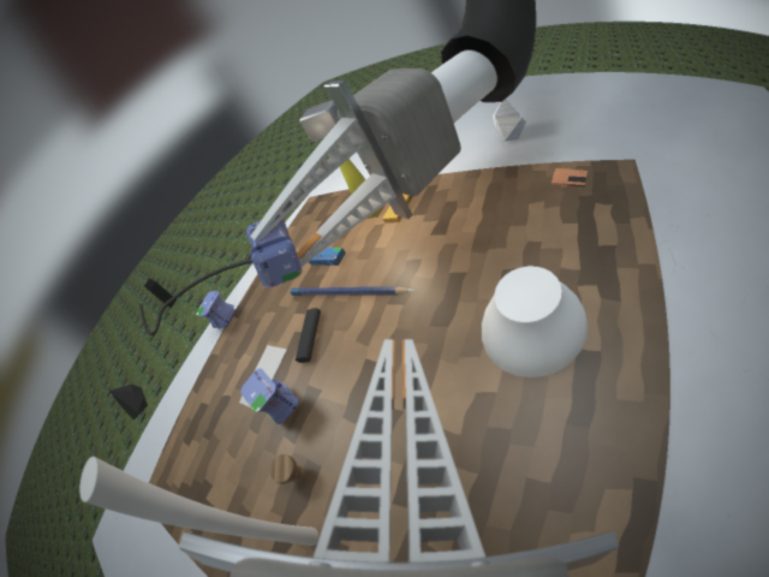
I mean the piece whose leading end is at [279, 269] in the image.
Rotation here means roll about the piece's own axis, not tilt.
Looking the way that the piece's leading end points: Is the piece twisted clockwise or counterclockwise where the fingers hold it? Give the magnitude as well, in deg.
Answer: 19° counterclockwise
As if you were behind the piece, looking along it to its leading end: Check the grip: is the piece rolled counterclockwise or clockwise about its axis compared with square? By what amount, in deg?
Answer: 19° counterclockwise
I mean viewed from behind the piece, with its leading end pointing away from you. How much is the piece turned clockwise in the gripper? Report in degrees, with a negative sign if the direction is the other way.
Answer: -19
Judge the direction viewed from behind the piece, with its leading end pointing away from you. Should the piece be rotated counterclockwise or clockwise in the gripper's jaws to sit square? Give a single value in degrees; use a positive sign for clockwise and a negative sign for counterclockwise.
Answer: +19
